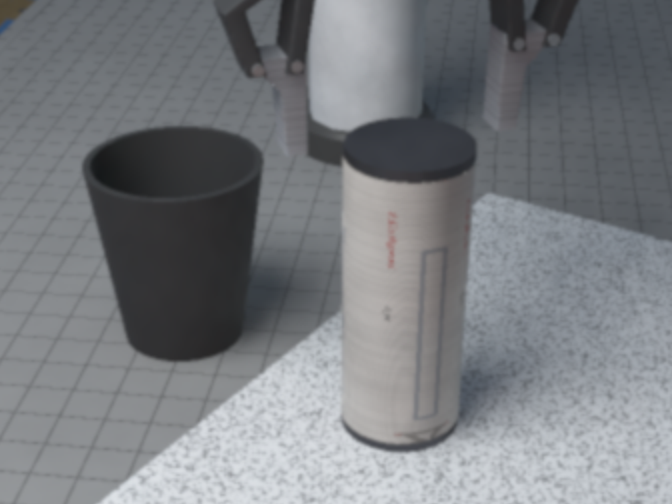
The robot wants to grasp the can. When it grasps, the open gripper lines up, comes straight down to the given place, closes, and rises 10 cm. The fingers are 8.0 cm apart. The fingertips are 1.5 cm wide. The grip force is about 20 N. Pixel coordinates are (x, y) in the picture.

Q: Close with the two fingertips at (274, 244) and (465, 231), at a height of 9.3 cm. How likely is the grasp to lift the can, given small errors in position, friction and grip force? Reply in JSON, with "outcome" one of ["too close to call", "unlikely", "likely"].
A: {"outcome": "too close to call"}
